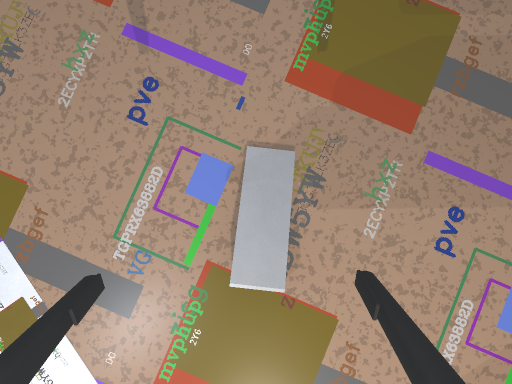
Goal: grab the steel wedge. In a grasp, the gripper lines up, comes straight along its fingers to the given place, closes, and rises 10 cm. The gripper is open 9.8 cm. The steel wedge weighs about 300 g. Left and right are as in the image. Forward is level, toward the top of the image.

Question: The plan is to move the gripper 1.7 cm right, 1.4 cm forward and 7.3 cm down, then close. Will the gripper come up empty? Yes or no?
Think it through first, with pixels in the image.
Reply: Open fingertips: [193, 226] and [336, 224]
Their height above the table: 0.6 cm
Way in: clear.
The fingers overlap it by 1.3 cm from their tips.
Width at the pads: 3.5 cm
Once gripped, the pads press on it about 5° from head-on.
Weight: about 300 g
Center of mass: [262, 231]
The pads can hold that.
Answer: No
